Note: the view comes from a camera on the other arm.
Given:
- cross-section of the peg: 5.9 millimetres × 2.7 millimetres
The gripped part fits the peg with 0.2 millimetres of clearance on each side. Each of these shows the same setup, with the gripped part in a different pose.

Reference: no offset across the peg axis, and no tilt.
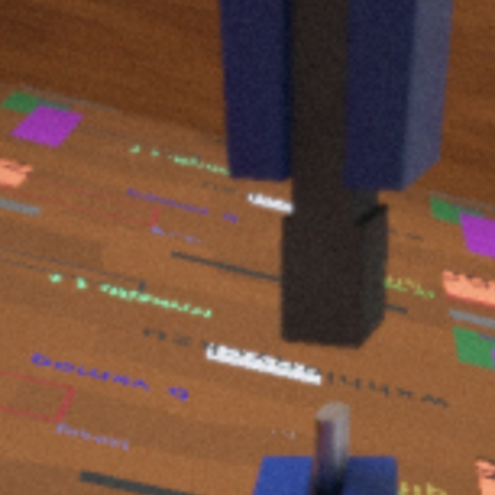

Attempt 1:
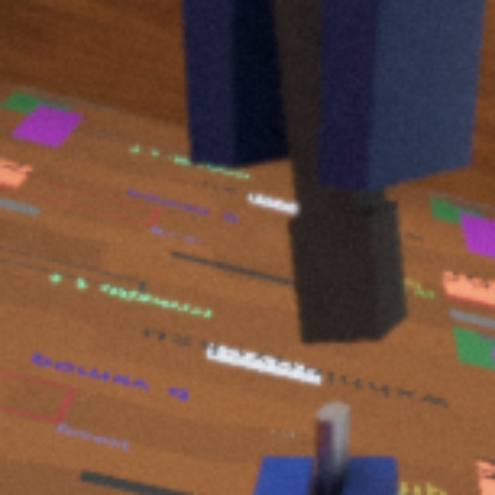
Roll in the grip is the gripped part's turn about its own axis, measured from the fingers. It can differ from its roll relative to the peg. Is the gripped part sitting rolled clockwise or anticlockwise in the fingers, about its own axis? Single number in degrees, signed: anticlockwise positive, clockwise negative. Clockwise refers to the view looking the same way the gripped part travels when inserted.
19
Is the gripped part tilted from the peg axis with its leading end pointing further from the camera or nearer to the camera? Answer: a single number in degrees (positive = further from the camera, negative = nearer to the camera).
-5
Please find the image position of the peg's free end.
(332, 411)
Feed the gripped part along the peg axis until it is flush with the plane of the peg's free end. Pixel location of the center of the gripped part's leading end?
(353, 416)

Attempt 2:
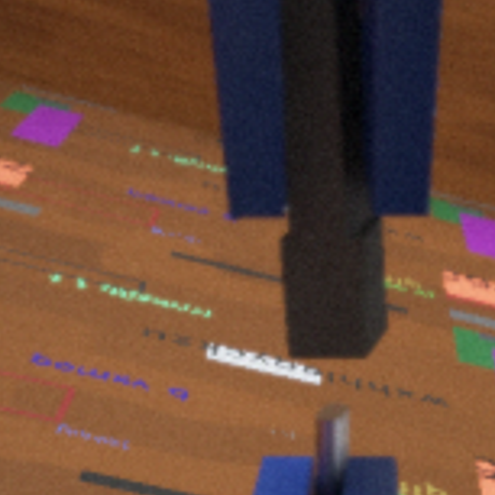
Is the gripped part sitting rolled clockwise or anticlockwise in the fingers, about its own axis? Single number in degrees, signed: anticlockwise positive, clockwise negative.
-15
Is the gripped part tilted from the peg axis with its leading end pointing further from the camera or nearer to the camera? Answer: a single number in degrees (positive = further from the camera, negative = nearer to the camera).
-1
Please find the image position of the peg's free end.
(332, 411)
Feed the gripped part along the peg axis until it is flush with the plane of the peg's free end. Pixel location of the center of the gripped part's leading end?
(338, 403)

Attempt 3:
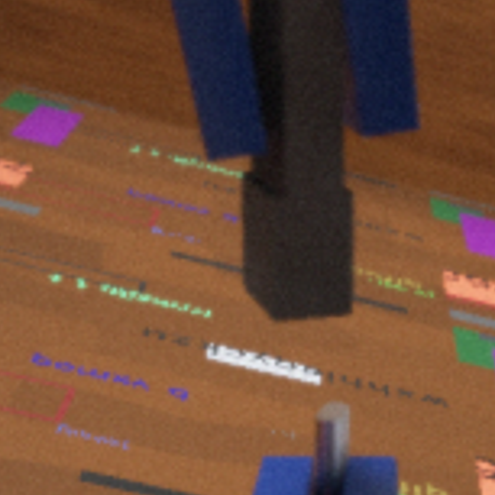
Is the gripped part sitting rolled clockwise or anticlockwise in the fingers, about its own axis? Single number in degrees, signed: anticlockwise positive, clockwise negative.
12
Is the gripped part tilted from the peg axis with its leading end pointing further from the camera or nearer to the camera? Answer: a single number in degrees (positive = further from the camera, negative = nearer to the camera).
2
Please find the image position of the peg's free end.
(332, 411)
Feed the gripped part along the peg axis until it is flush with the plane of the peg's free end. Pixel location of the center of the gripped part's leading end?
(296, 409)

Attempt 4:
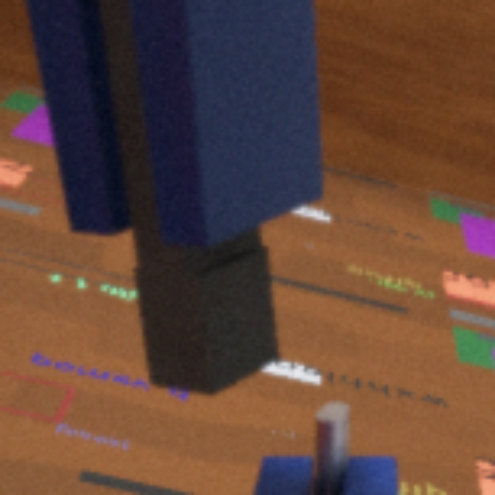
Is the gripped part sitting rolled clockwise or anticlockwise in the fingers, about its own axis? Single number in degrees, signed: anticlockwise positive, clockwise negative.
0
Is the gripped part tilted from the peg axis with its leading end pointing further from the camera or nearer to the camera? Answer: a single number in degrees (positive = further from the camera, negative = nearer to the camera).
2
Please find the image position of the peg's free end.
(332, 411)
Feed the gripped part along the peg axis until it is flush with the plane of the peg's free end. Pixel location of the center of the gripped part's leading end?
(216, 410)

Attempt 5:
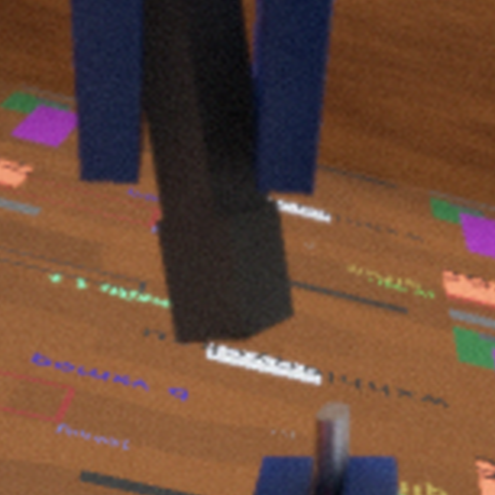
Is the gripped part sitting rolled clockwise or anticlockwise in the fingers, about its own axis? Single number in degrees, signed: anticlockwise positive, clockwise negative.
-29
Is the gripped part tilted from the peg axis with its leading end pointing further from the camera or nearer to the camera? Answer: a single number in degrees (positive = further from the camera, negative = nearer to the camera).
-5
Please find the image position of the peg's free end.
(332, 411)
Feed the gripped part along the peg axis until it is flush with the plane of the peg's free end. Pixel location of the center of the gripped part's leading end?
(237, 403)

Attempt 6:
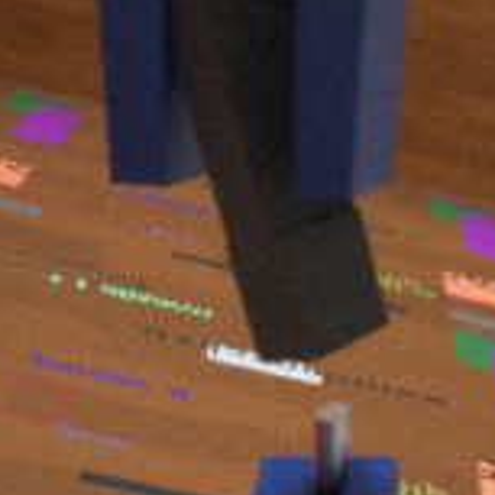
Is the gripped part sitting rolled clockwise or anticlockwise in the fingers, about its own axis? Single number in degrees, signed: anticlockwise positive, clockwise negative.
-27
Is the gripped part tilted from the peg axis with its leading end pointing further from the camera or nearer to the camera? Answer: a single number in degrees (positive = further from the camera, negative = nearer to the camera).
-4
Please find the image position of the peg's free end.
(332, 411)
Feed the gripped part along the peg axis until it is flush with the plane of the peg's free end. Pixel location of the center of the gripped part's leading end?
(324, 421)

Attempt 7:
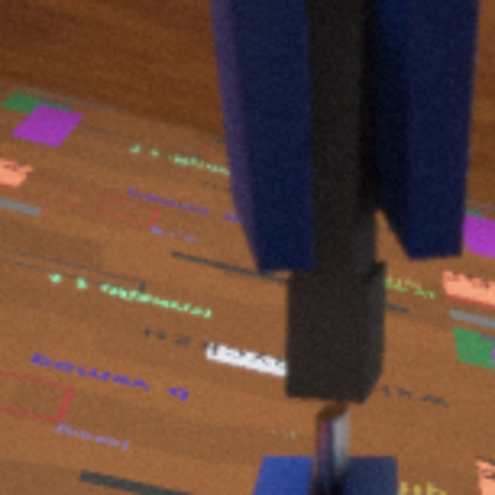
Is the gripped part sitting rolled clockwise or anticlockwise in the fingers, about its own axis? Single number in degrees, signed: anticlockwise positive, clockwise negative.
-21
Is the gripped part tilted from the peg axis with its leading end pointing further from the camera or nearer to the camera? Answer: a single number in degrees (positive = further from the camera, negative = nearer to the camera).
0
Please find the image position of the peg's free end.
(332, 411)
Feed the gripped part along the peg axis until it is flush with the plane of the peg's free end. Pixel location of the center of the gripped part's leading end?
(335, 407)
